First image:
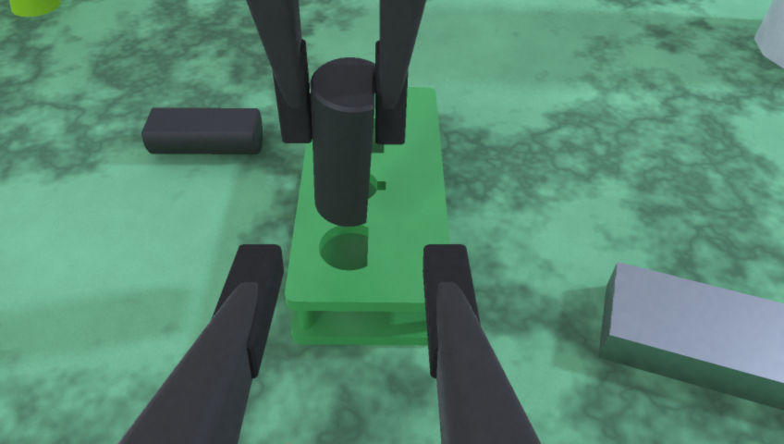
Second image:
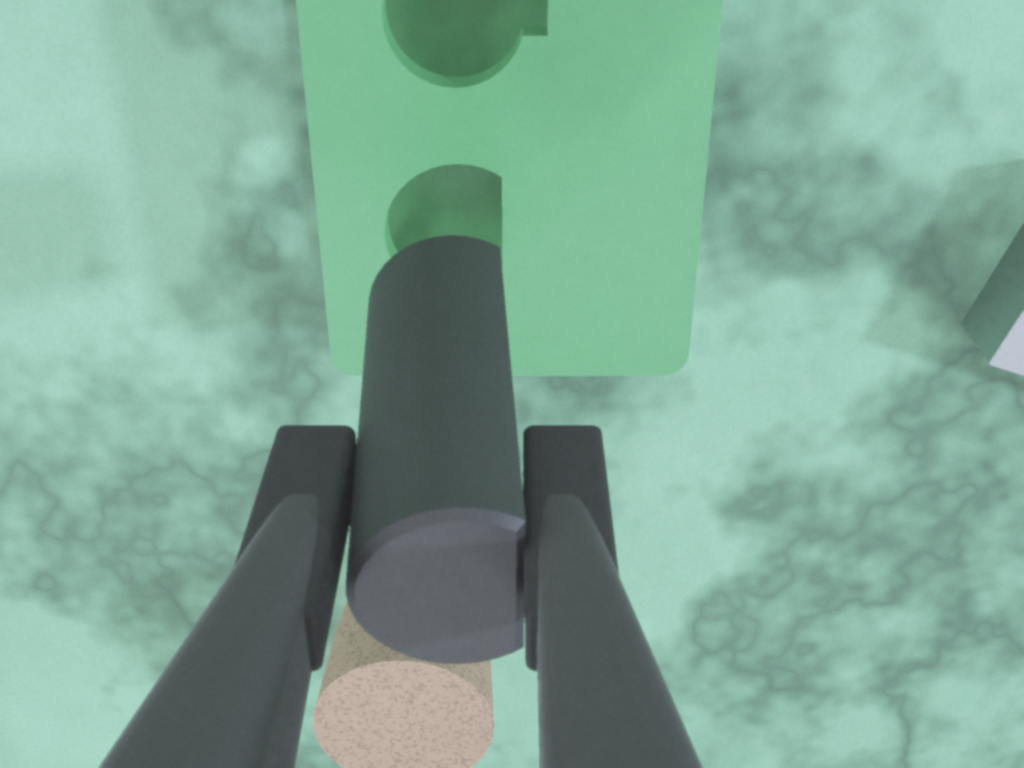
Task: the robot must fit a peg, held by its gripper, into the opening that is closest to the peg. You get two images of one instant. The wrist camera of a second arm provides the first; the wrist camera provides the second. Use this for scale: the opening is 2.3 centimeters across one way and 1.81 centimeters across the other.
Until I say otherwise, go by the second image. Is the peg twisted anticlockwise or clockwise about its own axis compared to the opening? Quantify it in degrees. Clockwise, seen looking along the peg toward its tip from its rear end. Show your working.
Across its tip, its midline runs from [393, 306] to [511, 302]
Matched to the opening, that would run from [393, 306] to [511, 302]
So it's rolled about 0°
So: 0°

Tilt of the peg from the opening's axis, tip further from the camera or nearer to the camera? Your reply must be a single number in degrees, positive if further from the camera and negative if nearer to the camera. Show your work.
Tip at [452, 304]
50 mm back along its center line: [459, 578]
If it were straight, that would be at [429, 540]
The difference has a component of 38.4 px further from the camera
At about 7.7 px/mm, that's 38.4 / 7.7 = 5.0 mm
Its rear end leans asin(5.0 / 50) = 6° that way, so its tip points nearer to the camera
So: -6
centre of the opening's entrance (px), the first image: [350, 246]
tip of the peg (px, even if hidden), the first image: [348, 201]
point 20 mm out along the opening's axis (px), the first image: [348, 208]
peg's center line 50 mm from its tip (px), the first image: [351, 88]
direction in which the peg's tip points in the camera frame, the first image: [-0.08, 0.60, 0.79]
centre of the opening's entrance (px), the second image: [459, 235]
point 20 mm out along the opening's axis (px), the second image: [453, 294]
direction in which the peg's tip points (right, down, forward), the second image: [-0.06, -0.61, 0.79]
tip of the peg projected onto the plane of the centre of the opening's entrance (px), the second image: [459, 234]
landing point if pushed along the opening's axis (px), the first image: [350, 246]

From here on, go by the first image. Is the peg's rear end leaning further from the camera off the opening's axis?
no

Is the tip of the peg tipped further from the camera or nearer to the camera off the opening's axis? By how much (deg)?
further, 6°
